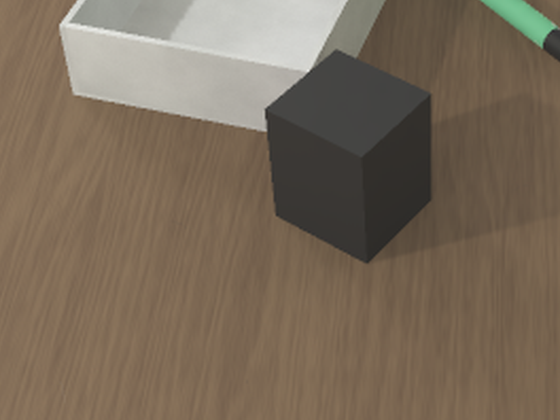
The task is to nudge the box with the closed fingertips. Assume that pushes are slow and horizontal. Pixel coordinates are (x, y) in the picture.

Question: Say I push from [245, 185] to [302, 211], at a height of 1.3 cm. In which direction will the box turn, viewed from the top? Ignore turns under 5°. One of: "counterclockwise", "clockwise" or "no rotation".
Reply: counterclockwise
